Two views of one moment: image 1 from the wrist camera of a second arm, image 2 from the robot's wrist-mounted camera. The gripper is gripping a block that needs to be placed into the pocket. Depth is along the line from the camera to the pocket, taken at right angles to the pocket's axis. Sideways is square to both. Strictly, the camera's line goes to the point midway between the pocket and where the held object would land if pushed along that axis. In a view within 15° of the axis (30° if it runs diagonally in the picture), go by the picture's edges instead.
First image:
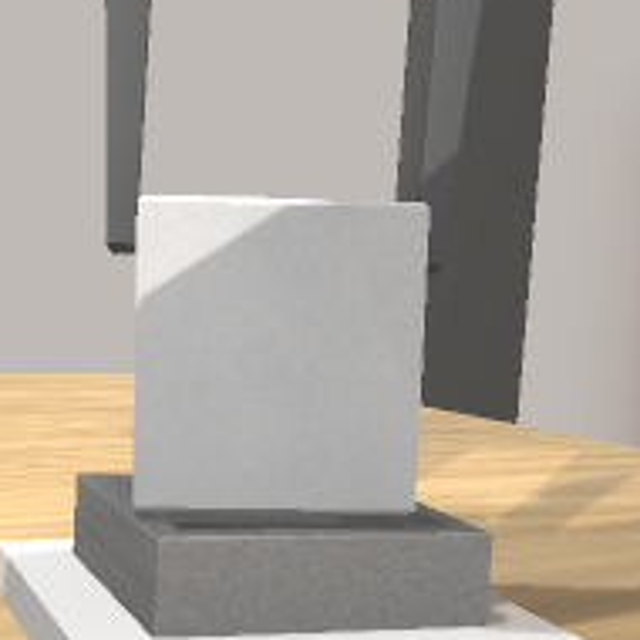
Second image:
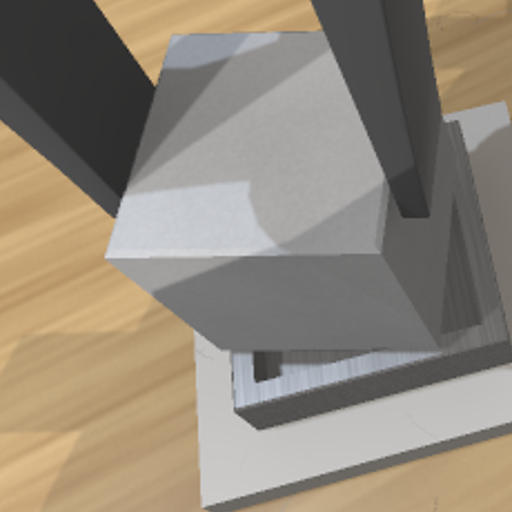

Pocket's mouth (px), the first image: (269, 500)
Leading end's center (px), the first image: (263, 488)
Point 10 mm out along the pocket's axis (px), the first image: (274, 427)
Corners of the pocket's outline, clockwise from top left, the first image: (106, 476), (341, 476), (454, 527), (179, 530)
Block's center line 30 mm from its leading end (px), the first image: (269, 266)
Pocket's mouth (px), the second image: (355, 252)
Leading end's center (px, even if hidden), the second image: (346, 249)
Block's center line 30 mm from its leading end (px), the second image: (287, 163)
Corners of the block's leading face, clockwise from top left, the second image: (267, 165), (453, 161), (435, 345), (228, 347)
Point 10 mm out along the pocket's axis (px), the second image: (341, 226)
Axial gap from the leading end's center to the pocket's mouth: 2 mm
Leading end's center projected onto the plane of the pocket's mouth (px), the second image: (349, 254)
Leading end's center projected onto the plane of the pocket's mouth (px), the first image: (262, 500)

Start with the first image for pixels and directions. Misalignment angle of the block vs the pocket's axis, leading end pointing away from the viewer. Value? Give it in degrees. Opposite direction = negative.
+1

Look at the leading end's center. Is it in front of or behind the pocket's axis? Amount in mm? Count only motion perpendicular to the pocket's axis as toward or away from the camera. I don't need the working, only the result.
0 mm

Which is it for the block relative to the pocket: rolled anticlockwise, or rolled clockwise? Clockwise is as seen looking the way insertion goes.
Clockwise

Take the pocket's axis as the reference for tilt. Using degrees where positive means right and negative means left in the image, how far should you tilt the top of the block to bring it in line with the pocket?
2°
